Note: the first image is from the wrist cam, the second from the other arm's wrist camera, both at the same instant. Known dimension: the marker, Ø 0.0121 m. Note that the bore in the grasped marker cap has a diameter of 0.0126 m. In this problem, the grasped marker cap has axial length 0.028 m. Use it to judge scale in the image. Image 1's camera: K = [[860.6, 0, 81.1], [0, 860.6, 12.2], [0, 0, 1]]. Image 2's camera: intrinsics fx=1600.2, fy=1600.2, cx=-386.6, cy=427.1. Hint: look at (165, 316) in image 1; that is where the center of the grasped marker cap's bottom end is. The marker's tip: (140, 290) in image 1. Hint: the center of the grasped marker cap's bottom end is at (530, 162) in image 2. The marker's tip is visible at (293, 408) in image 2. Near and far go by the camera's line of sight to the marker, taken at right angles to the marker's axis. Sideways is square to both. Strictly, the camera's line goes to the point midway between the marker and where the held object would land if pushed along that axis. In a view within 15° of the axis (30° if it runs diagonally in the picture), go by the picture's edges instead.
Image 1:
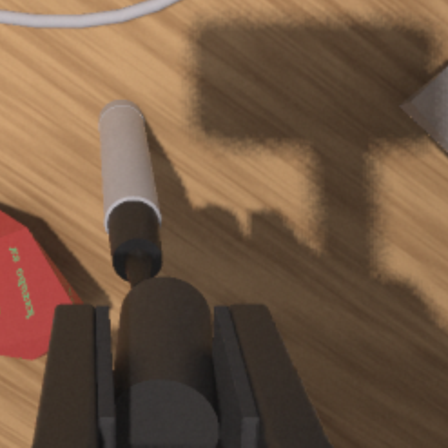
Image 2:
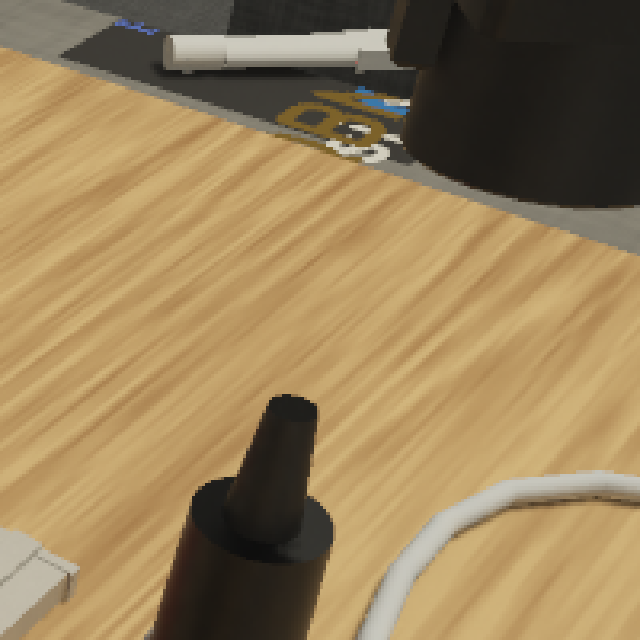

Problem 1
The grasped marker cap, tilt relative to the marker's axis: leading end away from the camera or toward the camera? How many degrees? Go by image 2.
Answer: toward, 6 deg
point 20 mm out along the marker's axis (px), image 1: (148, 353)
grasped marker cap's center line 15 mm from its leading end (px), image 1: (164, 370)
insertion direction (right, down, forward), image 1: [0.00, -0.26, 0.97]
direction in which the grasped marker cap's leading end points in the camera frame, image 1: [0.11, -0.22, 0.97]
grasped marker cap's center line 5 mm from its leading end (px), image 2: (556, 87)
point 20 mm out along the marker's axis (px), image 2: (361, 169)
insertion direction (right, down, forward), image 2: [0.02, 0.80, 0.60]
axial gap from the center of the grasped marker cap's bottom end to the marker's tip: 22.4 mm
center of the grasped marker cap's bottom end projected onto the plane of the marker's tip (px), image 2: (432, 438)
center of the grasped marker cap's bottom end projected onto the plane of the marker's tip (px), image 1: (154, 249)

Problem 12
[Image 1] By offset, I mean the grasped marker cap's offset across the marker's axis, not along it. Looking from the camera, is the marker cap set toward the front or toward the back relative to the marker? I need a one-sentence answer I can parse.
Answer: It is set toward the front.

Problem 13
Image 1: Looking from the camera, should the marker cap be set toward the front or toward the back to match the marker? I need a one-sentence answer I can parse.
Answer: It should be set toward the back.
